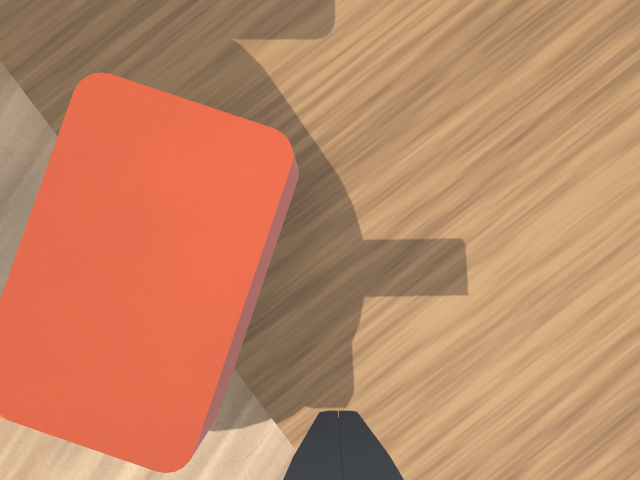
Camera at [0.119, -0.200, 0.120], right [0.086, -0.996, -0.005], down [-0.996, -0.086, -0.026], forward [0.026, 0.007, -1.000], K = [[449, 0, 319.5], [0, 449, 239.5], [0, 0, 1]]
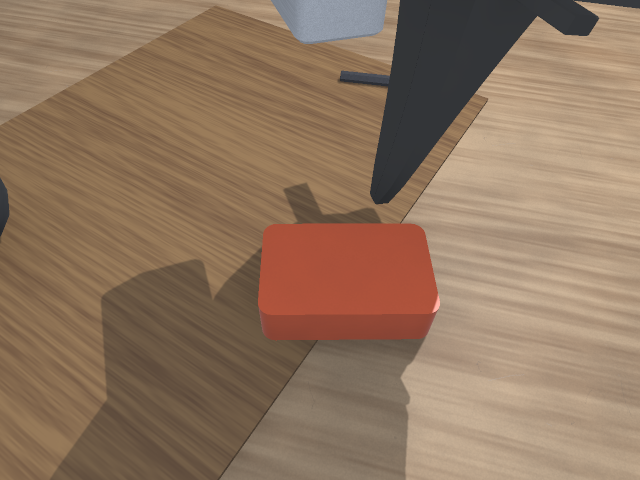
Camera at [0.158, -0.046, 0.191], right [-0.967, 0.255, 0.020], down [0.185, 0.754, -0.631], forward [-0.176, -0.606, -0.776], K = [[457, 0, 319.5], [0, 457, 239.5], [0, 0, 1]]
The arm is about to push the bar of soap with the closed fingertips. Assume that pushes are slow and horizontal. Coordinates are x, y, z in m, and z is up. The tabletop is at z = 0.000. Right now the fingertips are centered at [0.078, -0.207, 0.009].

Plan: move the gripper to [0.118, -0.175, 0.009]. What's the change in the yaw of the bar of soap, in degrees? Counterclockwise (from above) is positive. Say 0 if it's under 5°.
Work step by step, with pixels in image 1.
The push goes from [338, 421] to [220, 249].
In image 1, it goes mostly up.
The center of mass is at [152, 268].
The push's line passes right of the center of mass.
Pushing up, right of the center of mass, turns it counterclockwise.
Answer: 16
